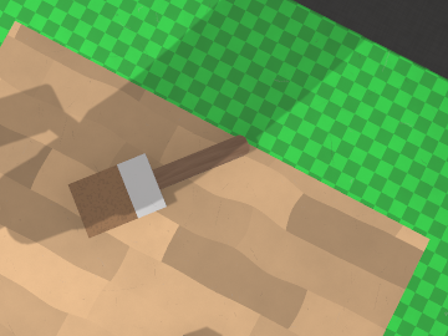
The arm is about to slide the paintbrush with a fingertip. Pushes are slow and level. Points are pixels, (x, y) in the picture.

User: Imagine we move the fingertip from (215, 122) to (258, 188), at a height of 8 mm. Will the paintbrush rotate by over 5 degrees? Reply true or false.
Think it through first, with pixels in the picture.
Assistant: In the picture, it goes mostly down.
The center of mass is at (148, 183).
The push's line passes right of the center of mass.
Pushing down, right of the center of mass, turns it clockwise.
Answer: true
